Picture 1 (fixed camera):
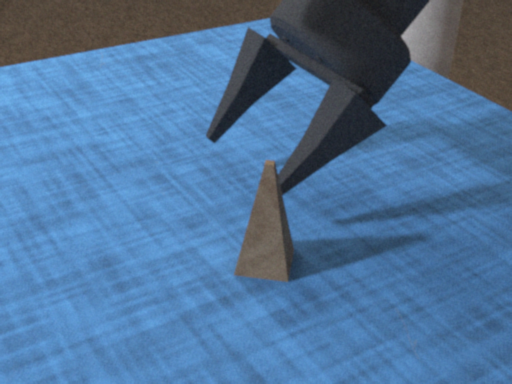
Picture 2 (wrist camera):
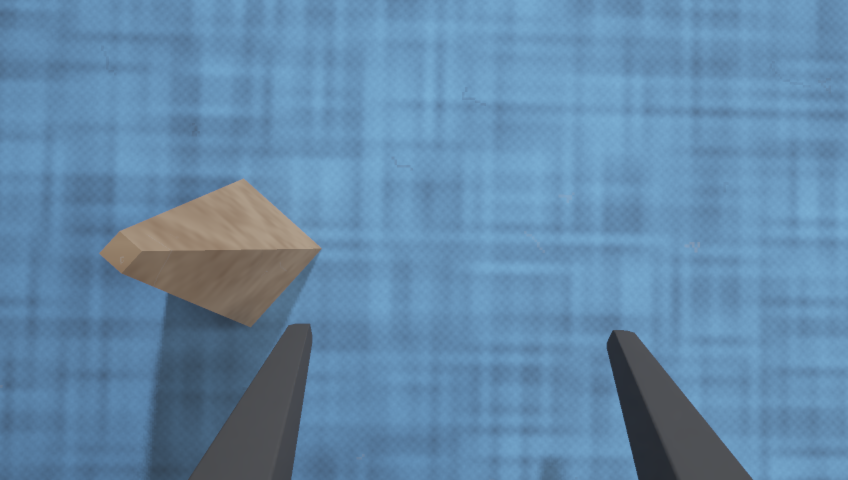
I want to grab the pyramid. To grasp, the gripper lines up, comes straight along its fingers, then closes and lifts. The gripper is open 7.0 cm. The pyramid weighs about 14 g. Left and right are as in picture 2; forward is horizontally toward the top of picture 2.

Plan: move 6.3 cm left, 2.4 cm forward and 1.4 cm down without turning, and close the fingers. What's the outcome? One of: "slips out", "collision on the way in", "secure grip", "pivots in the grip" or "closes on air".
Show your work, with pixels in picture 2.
Open fingertips: [75, 231] and [349, 238]
Their height above the table: 1.4 cm
Way in: clear.
The fingers overlap it by 2.6 cm from their tips.
Width at the pads: 3.4 cm
Once gripped, the pads press on it about 20° from head-on.
Weight: about 14 g
Center of mass: [223, 252]
The pads can hold that.
Answer: secure grip

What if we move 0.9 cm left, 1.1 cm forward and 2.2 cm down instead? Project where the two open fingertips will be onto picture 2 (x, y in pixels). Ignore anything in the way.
[294, 277] and [547, 283]
